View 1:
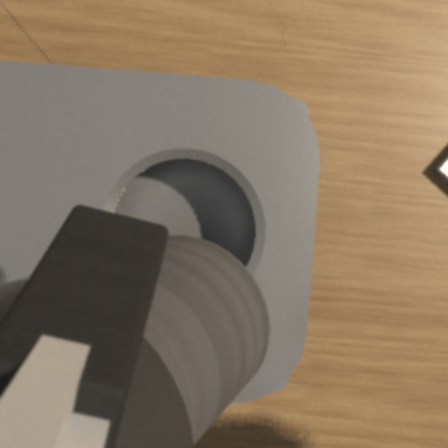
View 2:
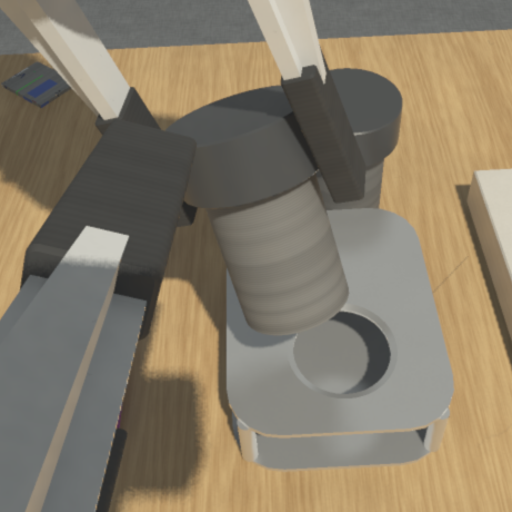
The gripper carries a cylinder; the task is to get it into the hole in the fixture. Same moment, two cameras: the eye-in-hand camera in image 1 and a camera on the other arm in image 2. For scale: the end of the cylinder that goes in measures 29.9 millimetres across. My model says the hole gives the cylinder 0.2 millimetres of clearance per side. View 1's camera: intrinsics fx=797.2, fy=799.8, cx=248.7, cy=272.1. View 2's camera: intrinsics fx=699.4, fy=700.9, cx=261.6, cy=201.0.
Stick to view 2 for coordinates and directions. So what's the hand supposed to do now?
Swing the cylinder's back end 16° to the right and 21° nearer to the camera, pivoting on its tip. Move the cylinder 13.5 mm to the right and 4.4 mm further from the camera. Then guide it straight in.
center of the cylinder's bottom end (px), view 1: (188, 319)
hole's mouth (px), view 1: (183, 231)
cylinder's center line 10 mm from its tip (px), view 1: (162, 340)
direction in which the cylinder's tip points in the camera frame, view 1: [0.35, -0.28, 0.89]
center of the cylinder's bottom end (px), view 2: (296, 302)
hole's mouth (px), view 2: (341, 348)
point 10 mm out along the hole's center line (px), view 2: (342, 330)
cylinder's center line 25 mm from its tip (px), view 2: (271, 223)
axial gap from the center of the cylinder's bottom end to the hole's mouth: 29.6 mm
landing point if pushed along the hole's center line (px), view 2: (297, 359)
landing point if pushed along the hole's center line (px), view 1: (193, 298)

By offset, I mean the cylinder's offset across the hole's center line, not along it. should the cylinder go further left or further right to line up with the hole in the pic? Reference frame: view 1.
further left

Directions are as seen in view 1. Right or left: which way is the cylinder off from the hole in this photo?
It's off to the right.
